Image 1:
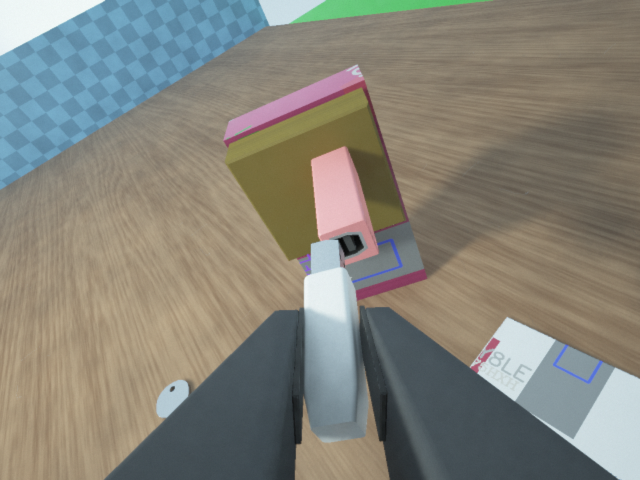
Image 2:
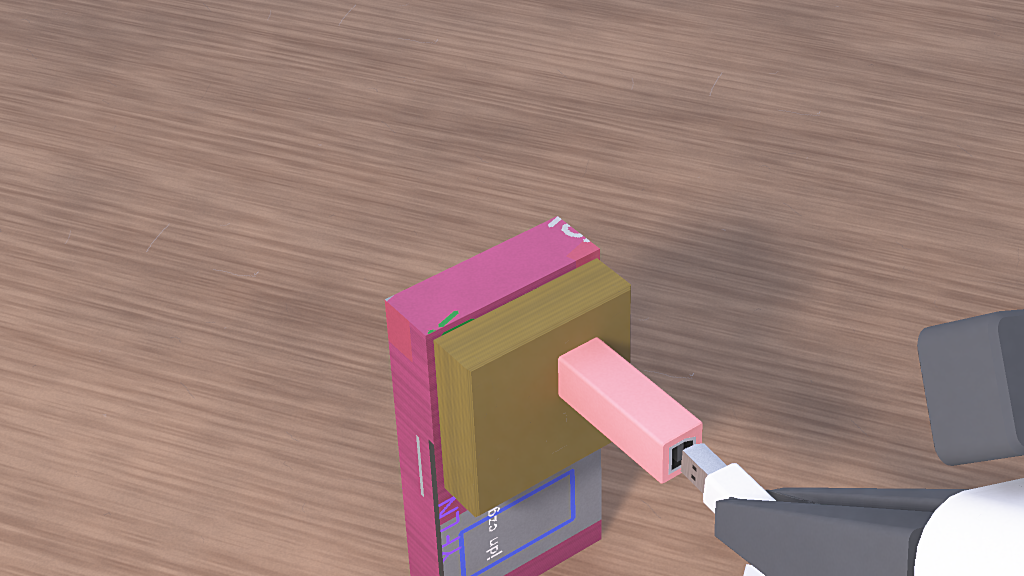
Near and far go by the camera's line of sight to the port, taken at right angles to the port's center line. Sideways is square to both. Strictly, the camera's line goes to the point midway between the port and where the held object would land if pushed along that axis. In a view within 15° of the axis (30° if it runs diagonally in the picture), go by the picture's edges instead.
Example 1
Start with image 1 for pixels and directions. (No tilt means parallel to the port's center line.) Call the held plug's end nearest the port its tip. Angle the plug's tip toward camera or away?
away
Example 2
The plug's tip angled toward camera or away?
toward
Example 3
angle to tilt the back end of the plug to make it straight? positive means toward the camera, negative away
+2.6°
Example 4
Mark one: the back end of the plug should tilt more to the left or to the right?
right
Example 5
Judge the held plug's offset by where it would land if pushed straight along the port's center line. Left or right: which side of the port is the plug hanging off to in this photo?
left
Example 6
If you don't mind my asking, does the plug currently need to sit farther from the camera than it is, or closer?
farther
